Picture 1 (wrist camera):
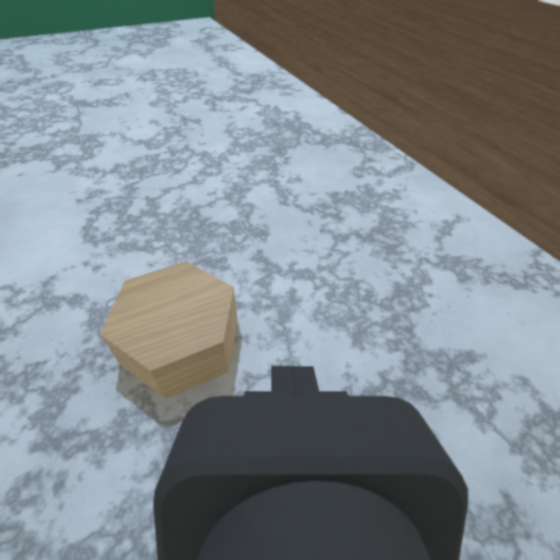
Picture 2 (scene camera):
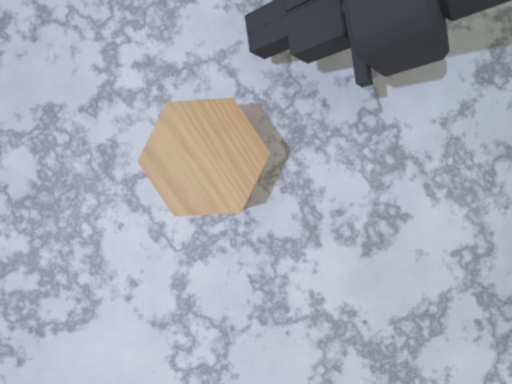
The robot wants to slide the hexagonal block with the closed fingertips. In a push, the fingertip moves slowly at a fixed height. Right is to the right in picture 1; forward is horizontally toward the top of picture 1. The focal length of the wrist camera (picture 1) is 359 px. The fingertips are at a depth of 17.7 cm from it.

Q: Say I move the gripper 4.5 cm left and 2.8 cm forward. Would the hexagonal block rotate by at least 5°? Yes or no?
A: No

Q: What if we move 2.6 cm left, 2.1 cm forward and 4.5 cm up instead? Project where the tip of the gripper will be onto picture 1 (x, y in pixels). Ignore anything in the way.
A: (236, 287)
